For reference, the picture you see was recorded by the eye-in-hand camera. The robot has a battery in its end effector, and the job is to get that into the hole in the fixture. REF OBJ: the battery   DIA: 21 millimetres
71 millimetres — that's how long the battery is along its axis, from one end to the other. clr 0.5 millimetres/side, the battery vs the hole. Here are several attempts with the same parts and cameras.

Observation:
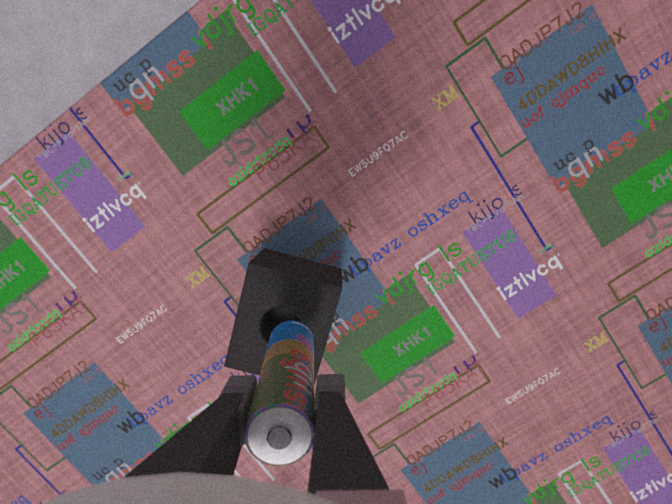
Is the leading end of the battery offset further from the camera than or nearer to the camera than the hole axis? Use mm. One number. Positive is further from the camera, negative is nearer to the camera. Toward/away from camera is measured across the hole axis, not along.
-4

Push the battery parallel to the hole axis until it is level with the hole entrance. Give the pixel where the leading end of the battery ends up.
(296, 324)

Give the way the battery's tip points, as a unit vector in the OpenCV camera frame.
[-0.07, -0.19, 0.98]

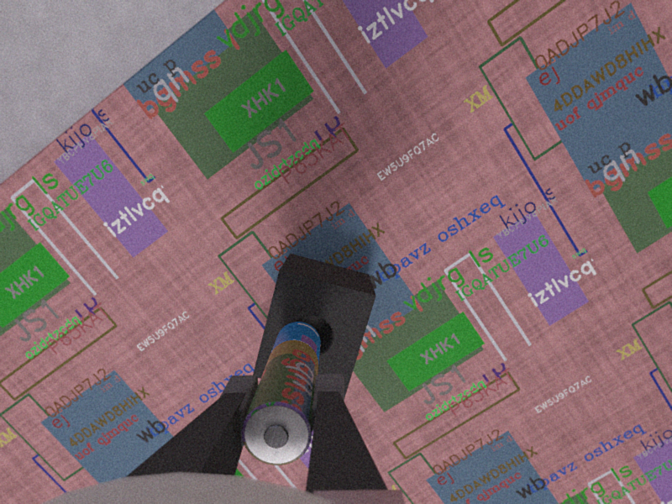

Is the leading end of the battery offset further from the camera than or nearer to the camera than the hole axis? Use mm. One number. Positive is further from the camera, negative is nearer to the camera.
-2

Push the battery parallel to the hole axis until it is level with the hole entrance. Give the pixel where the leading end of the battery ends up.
(301, 331)

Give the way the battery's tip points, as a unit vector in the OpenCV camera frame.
[-0.01, -0.17, 0.99]

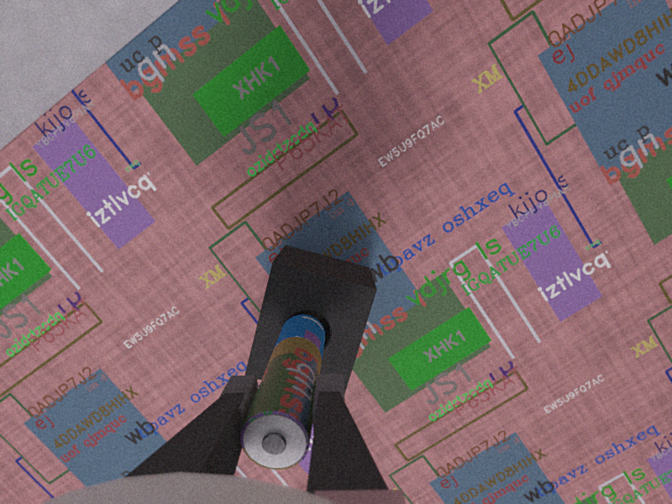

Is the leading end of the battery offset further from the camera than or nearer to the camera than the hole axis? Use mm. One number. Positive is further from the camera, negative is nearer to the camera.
1

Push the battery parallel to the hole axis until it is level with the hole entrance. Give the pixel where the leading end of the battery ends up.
(303, 333)

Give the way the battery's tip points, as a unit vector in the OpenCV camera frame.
[0.03, -0.26, 0.97]

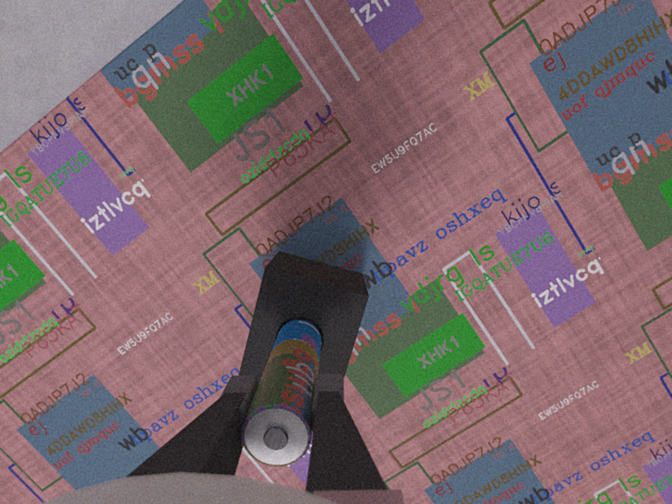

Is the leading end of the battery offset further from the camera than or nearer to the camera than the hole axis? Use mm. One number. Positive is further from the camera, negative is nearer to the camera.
0

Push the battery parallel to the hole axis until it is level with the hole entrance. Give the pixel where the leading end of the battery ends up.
(299, 339)

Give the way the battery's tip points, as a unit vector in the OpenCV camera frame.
[0.00, -0.19, 0.98]

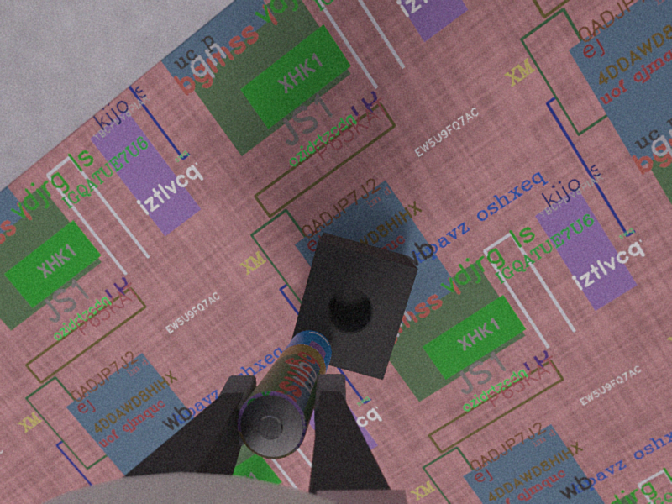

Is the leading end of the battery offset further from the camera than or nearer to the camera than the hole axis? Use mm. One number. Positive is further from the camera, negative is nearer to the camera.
20

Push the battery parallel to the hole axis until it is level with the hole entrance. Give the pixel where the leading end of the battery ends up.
(311, 344)

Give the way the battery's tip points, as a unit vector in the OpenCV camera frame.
[0.09, -0.06, 0.99]

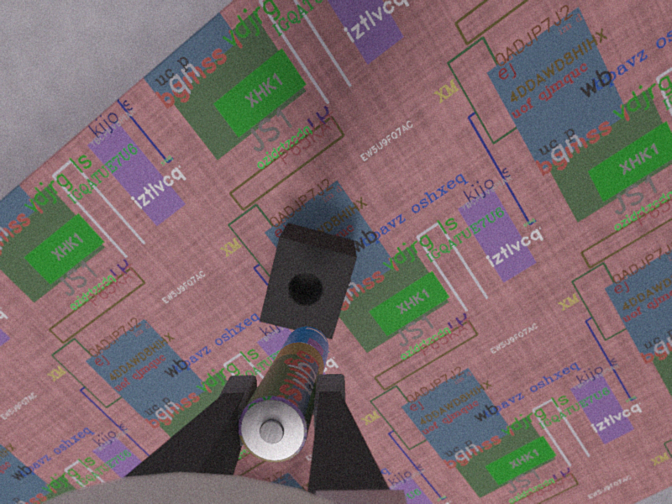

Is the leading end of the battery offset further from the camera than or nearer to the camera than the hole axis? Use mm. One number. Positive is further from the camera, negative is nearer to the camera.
1

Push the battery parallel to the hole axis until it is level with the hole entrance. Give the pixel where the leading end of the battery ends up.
(315, 293)

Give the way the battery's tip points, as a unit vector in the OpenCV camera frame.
[0.07, -0.11, 0.99]

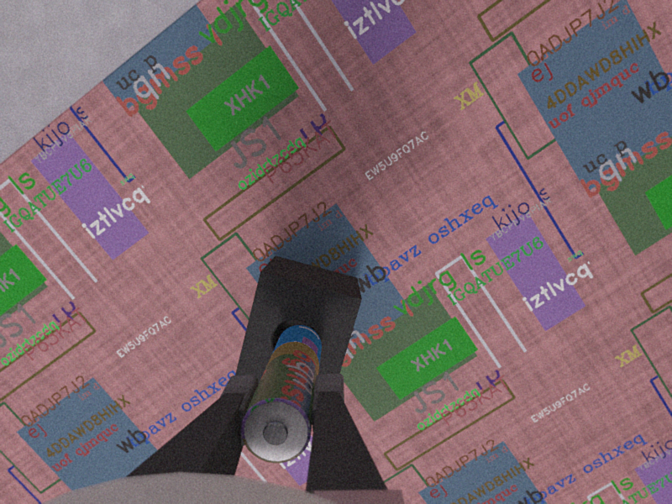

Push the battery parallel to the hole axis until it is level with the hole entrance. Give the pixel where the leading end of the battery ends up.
(300, 341)

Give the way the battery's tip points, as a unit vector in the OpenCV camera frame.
[0.00, -0.13, 0.99]

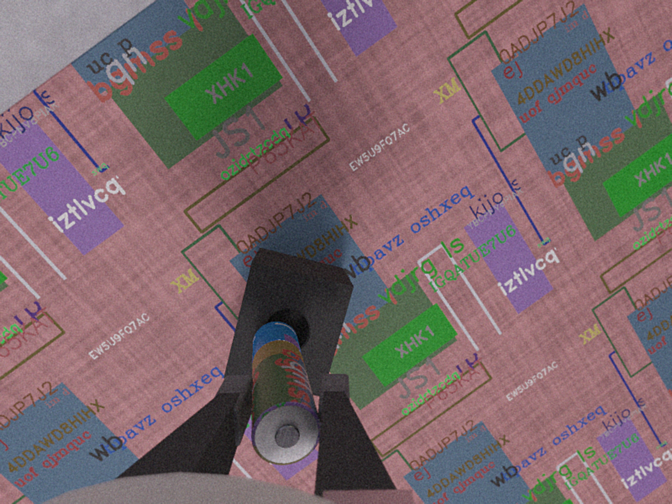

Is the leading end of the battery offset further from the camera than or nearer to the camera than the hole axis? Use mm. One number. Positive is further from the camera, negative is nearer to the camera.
4

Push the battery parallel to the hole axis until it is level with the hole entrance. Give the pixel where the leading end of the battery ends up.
(275, 338)

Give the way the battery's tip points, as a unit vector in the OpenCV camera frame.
[-0.21, -0.18, 0.96]
